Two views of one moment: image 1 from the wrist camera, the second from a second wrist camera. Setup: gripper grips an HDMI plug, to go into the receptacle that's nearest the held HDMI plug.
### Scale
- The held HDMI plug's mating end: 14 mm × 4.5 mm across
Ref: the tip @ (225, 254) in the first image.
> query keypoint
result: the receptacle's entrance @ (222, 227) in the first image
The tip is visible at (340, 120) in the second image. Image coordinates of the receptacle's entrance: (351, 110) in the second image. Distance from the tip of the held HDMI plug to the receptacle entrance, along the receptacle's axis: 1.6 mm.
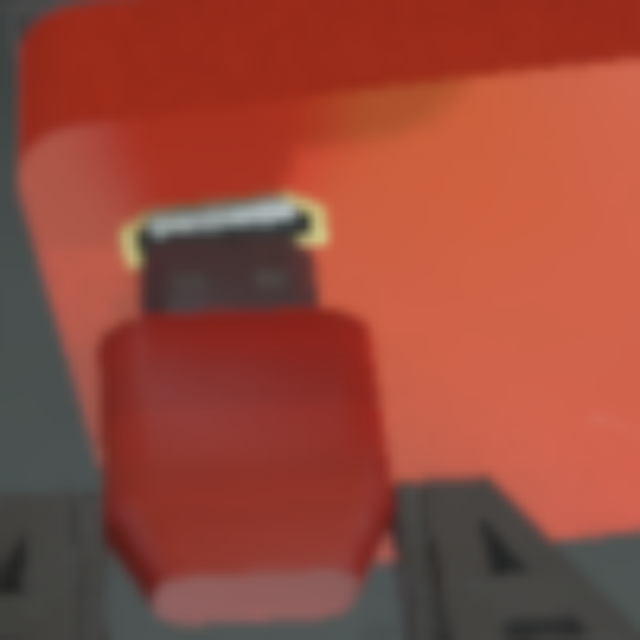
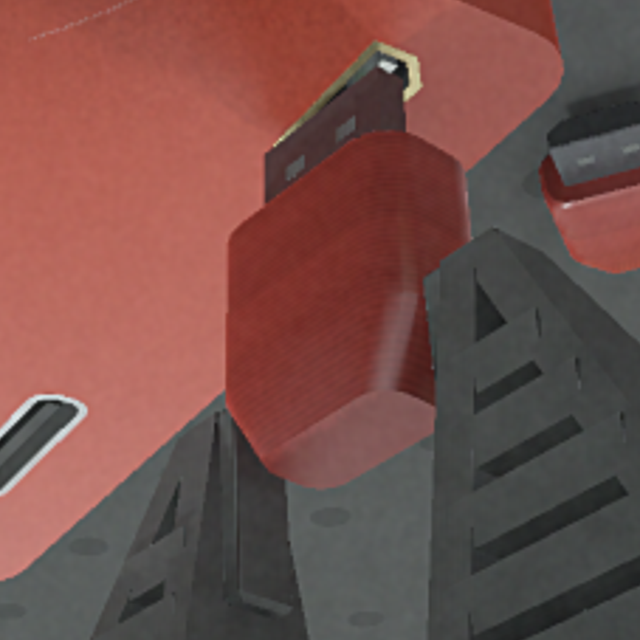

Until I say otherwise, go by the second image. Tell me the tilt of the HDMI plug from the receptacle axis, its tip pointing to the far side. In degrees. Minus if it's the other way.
+1
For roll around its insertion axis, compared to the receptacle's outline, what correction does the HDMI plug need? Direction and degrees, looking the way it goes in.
Counterclockwise 8°
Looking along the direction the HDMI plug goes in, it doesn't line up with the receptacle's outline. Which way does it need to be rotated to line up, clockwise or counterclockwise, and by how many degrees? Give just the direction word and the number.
counterclockwise 8
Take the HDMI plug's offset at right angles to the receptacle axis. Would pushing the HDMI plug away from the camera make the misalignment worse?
No
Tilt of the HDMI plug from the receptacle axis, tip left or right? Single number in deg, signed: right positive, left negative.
+2
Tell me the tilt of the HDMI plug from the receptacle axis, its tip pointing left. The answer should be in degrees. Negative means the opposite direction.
-2
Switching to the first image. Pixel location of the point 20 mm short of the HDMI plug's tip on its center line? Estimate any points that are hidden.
(245, 472)
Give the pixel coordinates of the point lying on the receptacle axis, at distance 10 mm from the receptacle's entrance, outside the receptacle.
(231, 327)
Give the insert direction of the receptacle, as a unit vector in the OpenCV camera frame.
[-0.03, -0.79, 0.62]
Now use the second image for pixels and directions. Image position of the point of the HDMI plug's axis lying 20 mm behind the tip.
(347, 322)
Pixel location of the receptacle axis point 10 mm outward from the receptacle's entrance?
(360, 206)
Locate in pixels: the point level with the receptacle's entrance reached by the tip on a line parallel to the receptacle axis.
(338, 104)
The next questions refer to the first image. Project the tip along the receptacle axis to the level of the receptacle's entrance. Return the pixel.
(223, 238)
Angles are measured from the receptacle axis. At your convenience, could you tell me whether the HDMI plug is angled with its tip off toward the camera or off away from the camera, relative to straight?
Toward
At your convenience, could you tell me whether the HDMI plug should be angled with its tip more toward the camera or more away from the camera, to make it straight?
Away
